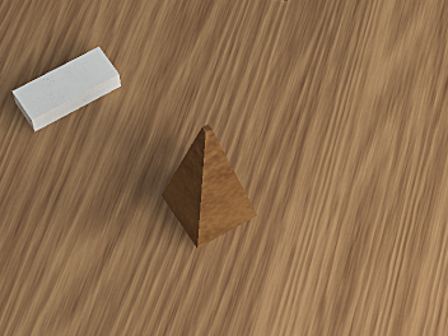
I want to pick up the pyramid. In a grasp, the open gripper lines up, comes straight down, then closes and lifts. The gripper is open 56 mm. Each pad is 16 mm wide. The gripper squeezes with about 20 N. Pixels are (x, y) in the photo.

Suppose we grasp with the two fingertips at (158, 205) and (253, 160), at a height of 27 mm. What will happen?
It's held firmly, and lifts cleanly.
